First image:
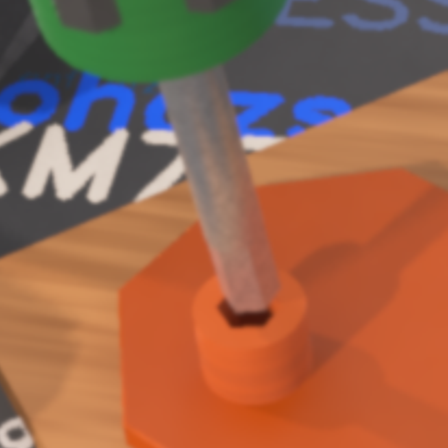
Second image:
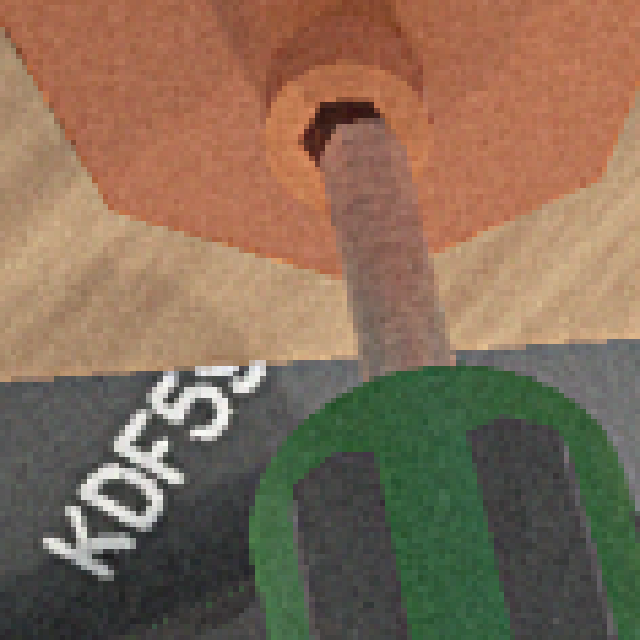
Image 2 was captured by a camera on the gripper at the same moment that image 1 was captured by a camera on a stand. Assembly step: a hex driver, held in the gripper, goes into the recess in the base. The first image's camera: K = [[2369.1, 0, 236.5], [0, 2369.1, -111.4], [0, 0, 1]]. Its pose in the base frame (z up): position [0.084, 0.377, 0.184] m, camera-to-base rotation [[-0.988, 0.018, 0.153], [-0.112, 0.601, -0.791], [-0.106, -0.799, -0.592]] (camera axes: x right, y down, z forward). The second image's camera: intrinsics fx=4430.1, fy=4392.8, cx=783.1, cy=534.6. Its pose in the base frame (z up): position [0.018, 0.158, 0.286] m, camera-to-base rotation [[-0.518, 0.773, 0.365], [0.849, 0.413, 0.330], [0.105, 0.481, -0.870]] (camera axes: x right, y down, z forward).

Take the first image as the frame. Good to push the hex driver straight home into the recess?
Not yet. Swing the hex driver's back end 4.7° right and 6.4° farther from the camera, pivoting on its tip. Shift the hex driver 1 mm left and 1 mm farther from the camera. Then push it straight in.
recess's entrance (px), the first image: (249, 306)
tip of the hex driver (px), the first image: (252, 291)
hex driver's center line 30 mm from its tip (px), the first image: (193, 86)
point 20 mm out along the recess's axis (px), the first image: (226, 154)
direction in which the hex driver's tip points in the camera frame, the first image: [0.17, 0.71, 0.68]
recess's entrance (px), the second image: (347, 139)
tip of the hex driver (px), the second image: (362, 151)
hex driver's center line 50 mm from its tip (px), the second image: (456, 592)
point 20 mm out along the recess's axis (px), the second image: (354, 267)
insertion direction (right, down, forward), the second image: [-0.10, -0.48, 0.87]
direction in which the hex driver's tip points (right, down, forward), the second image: [-0.18, -0.57, 0.80]
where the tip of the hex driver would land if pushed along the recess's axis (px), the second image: (361, 135)
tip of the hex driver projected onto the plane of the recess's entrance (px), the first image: (255, 311)
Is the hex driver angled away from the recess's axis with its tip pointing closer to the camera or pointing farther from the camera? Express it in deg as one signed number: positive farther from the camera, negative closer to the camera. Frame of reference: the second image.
-6.6
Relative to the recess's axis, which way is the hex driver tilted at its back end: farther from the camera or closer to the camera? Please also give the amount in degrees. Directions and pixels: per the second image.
farther, 6.6°
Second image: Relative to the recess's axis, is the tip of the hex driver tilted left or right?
left
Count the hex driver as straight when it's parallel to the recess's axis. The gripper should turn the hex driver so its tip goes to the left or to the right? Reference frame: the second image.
So the tip goes to the right.
